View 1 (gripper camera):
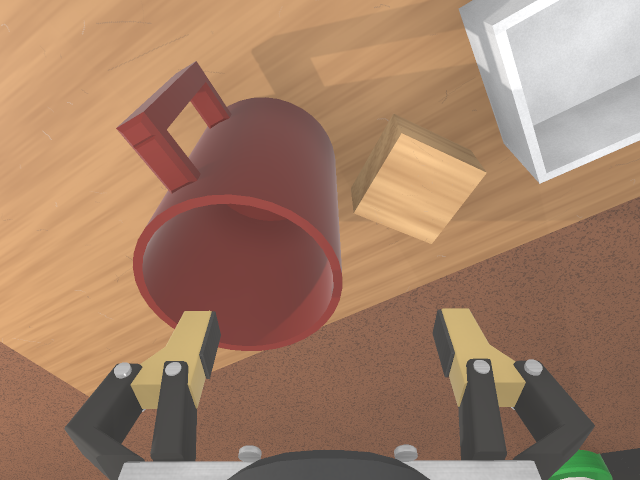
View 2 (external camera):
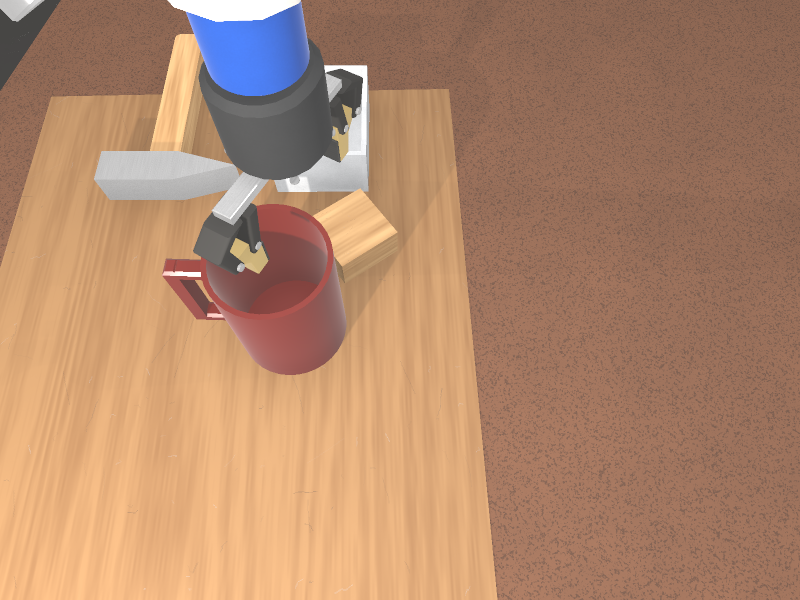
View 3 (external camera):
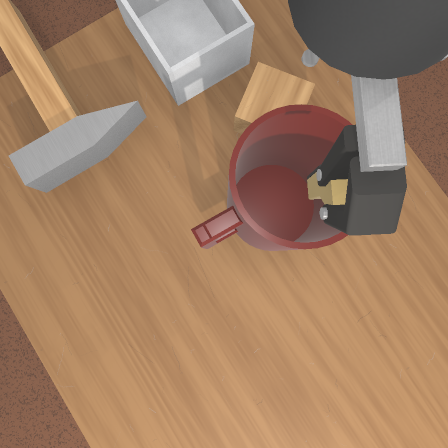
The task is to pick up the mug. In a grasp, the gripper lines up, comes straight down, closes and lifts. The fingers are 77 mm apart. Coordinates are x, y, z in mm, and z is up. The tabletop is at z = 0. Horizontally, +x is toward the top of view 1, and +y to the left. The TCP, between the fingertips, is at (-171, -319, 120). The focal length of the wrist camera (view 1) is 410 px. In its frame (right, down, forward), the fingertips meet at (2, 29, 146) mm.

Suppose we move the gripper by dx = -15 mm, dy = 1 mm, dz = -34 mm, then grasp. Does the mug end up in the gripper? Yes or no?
Yes

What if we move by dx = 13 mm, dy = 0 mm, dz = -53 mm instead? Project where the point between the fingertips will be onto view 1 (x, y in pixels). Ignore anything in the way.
(325, 211)

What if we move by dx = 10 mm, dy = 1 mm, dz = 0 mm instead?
(323, 302)

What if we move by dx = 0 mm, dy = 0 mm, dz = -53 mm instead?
(325, 234)

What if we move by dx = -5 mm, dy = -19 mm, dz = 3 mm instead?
(380, 338)
